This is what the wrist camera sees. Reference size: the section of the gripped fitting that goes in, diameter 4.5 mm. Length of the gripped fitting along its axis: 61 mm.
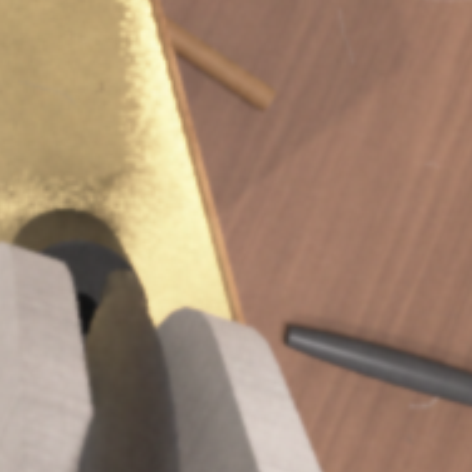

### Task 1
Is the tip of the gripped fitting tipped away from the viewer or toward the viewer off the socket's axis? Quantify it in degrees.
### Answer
Away, 5 degrees

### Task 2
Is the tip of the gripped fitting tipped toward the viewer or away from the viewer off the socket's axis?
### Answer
Away

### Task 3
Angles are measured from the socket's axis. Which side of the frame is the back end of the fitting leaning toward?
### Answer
Left

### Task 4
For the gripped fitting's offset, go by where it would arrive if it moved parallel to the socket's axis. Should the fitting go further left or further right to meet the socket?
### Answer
left

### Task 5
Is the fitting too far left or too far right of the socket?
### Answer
right

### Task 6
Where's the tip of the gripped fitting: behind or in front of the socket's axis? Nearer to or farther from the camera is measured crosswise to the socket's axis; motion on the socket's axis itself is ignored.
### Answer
In front
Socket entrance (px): x=79, y=313
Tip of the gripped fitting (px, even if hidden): x=123, y=290
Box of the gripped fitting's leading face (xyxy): [105, 271, 140, 308]
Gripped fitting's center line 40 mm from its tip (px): x=125, y=436
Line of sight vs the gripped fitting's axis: 13 degrees
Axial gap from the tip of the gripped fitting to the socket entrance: 1.62 cm
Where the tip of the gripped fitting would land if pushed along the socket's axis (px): x=104, y=248
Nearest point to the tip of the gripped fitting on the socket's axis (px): x=94, y=365
